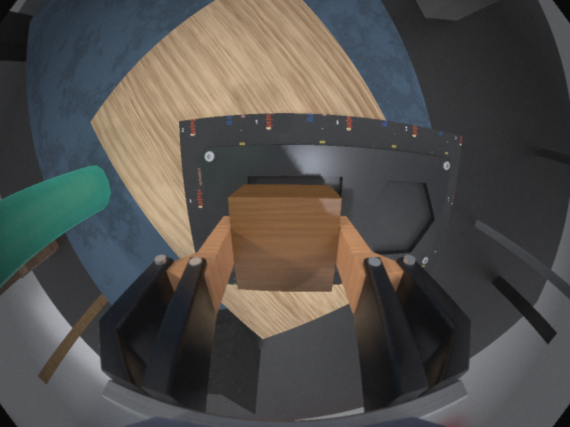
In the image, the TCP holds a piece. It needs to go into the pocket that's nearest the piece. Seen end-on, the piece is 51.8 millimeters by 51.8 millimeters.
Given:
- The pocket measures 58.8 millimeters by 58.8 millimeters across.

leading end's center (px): (286, 225)
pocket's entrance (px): (294, 220)
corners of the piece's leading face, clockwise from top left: (244, 184), (329, 185), (324, 260), (248, 259)
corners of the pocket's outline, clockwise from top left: (247, 176), (342, 176), (334, 258), (252, 258)
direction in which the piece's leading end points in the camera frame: [0.04, -0.30, 0.95]
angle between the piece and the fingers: 6°
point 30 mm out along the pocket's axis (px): (297, 243)
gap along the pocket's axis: 4 mm
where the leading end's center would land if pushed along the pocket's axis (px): (286, 222)
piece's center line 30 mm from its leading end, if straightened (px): (286, 248)
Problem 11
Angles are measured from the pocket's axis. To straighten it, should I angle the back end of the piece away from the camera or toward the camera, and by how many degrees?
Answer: Away from the camera, 3 degrees
